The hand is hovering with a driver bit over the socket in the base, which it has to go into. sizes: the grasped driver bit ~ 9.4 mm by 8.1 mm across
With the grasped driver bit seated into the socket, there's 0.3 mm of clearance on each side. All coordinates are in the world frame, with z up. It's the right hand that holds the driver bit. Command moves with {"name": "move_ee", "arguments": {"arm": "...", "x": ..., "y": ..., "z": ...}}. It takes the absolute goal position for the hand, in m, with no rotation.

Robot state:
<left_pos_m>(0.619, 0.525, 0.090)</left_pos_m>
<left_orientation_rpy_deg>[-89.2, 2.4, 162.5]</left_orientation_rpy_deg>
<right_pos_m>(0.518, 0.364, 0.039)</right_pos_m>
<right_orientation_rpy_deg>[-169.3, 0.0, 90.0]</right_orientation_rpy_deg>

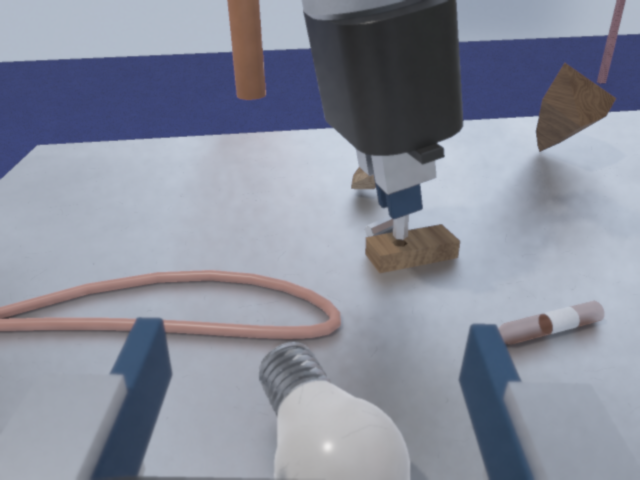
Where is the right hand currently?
(0.518, 0.364, 0.039)

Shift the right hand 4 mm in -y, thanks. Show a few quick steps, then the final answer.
Now at (0.518, 0.364, 0.039)
Move by (0.000, -0.004, 0.000)
x: 0.518 + 0.000 = 0.518
y: 0.364 - 0.004 = 0.360
z: 0.039 + 0.000 = 0.039
So: {"name": "move_ee", "arguments": {"arm": "right", "x": 0.518, "y": 0.360, "z": 0.039}}
